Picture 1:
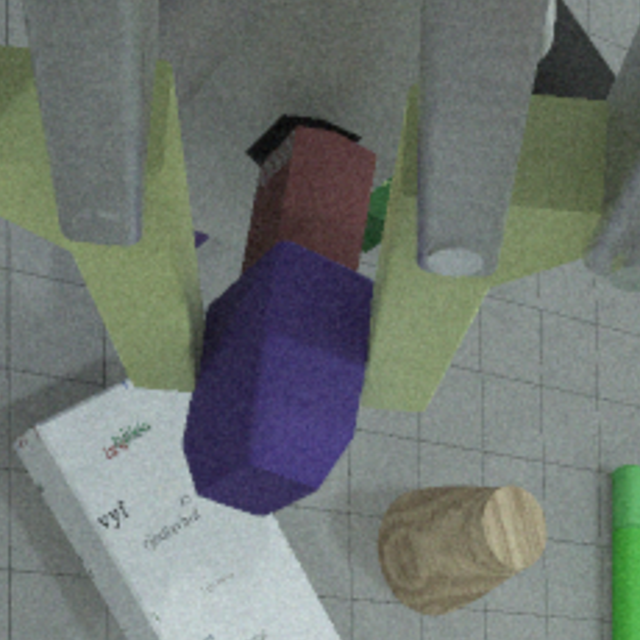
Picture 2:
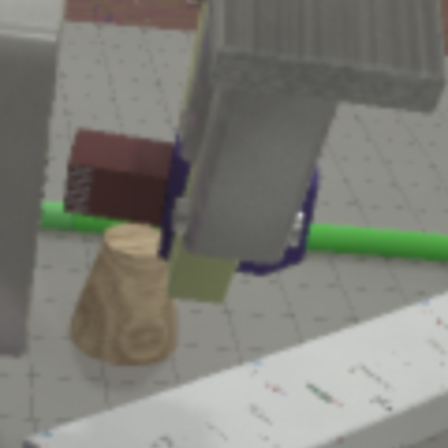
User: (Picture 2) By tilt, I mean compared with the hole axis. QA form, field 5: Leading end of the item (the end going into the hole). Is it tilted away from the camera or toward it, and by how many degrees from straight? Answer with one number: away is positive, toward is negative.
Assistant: 5°
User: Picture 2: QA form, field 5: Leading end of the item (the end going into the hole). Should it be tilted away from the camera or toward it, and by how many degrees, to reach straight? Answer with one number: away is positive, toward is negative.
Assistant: -5°
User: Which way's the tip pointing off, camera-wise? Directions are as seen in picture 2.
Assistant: Away from the camera.
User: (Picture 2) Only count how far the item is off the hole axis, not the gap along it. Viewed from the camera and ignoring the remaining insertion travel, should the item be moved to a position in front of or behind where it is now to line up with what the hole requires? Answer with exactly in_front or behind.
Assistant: behind
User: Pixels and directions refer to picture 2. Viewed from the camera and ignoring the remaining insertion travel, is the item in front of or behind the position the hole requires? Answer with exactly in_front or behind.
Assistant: in_front
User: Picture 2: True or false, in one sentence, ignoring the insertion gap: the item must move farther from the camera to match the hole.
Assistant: True, it must move farther from the camera.
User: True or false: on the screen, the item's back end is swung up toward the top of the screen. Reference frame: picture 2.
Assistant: False
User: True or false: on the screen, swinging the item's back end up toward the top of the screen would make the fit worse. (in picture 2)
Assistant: False
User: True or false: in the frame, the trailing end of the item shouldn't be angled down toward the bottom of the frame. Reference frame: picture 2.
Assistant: True
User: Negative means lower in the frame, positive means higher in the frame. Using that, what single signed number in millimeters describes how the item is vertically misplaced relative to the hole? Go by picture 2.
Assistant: +3.8 mm
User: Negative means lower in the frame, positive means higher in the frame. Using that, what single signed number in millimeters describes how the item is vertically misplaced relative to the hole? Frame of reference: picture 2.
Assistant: +3.8 mm
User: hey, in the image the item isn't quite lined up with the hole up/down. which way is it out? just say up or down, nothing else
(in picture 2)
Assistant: up
